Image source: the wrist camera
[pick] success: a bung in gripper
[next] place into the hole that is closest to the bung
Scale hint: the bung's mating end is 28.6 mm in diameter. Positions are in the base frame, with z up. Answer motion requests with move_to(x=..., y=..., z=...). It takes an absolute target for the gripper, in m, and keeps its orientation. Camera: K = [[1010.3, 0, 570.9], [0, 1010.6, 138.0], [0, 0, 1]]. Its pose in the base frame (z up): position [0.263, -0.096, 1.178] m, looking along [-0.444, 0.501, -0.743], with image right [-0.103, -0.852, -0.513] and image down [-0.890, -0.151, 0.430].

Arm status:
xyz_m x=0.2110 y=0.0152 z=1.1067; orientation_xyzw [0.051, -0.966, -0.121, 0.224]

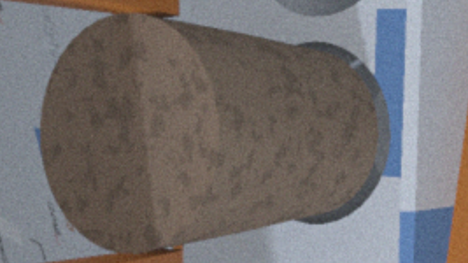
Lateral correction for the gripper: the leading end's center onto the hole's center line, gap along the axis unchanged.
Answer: move_to(x=0.2109, y=0.0150, z=1.1067)
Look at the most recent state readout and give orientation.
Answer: [0.051, -0.966, -0.121, 0.224]
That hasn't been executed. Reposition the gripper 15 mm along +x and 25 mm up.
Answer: move_to(x=0.2260, y=0.0152, z=1.1317)
